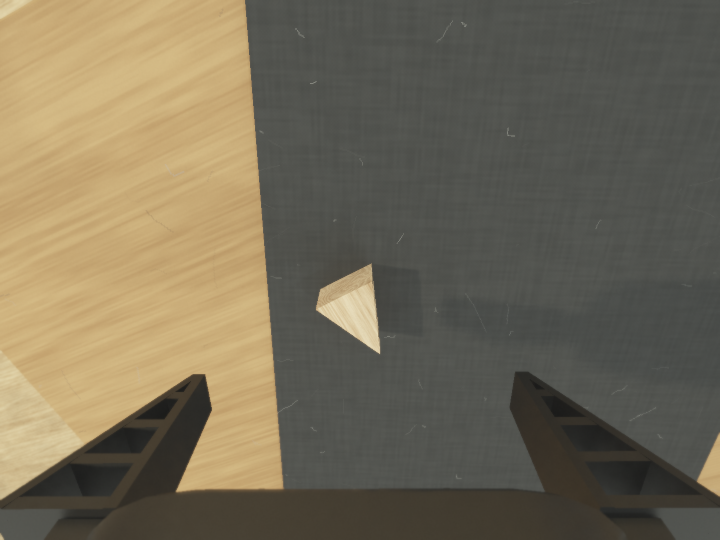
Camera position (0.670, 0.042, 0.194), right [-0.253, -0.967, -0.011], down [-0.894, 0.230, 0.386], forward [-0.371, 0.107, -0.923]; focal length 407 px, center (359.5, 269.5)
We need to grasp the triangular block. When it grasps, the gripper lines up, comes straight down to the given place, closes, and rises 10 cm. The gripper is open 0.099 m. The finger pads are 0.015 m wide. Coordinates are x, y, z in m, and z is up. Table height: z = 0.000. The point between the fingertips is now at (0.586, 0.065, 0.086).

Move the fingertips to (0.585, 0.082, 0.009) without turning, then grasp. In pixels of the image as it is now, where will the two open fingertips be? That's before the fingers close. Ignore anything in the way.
(232, 299) and (427, 297)

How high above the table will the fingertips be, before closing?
0.009 m

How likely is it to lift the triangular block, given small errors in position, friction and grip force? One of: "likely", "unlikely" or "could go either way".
likely

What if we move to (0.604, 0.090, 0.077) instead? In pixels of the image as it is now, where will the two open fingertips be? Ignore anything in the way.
(129, 346) and (421, 343)

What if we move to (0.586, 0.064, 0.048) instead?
(244, 330) and (484, 328)

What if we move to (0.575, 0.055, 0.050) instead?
(271, 350) and (509, 348)
